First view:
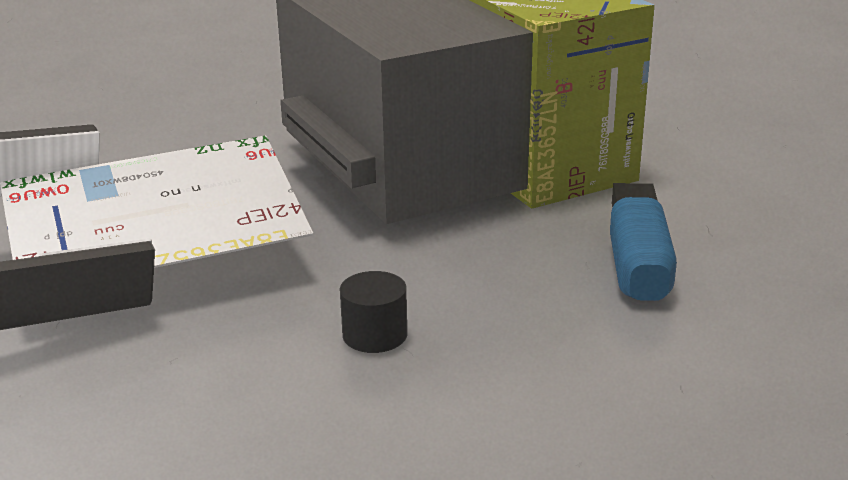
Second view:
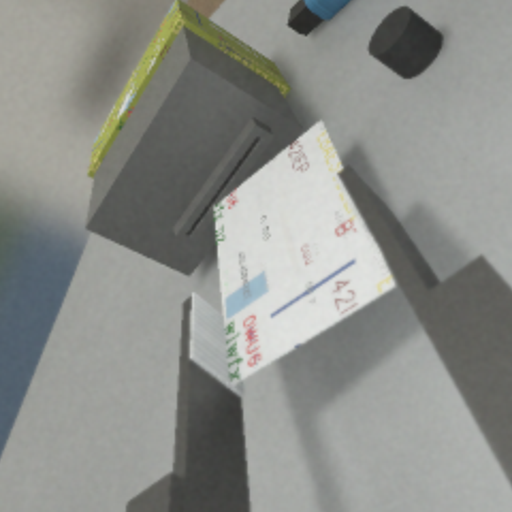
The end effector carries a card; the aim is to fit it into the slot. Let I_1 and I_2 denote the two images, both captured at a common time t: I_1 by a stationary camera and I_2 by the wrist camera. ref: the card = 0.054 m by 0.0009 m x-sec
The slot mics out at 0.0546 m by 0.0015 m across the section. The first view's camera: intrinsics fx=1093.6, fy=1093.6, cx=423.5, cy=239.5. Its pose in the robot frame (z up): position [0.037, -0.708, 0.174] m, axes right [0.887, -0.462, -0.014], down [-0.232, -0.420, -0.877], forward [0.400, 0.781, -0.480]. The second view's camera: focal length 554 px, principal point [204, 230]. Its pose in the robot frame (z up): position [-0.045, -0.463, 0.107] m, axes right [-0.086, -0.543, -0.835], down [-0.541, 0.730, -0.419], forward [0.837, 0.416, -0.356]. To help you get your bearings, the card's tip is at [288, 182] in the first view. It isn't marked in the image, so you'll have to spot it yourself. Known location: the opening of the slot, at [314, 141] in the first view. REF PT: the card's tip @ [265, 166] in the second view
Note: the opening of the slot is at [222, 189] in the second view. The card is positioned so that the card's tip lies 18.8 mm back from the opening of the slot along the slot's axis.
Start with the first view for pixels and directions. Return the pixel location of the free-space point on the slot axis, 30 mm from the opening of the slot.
[230, 159]
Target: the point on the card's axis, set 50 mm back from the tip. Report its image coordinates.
[131, 212]
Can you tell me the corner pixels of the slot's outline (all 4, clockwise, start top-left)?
[285, 114], [345, 167], [345, 171], [286, 117]
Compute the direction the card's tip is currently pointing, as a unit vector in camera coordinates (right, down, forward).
[0.93, -0.20, 0.31]
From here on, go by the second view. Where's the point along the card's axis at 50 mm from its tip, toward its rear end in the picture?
[285, 250]
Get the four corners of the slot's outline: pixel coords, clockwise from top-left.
[256, 139], [259, 141], [190, 235], [187, 233]
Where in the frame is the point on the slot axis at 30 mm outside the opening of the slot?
[230, 227]
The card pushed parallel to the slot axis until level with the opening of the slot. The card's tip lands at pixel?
[257, 145]
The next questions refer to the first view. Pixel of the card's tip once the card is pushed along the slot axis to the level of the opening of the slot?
[342, 170]
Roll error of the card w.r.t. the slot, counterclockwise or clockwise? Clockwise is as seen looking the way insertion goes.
clockwise
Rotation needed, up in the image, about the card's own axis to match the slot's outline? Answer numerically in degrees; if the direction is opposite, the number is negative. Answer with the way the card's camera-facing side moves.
12
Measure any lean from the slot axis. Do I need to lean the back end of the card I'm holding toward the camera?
Yes.
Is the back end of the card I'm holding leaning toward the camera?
No.
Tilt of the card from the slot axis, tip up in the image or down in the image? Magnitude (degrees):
down, 2°
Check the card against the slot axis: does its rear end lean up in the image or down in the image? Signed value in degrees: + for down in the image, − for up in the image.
-2
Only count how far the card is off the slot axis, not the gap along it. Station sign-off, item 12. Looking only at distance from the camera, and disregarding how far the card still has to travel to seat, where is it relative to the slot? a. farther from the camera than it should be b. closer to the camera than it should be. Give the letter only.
b
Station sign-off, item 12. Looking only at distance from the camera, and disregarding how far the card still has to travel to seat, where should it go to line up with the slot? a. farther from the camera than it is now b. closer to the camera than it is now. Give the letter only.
a
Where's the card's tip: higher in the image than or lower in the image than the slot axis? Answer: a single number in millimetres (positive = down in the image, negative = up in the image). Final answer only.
11.5
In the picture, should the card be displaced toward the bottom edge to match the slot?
No
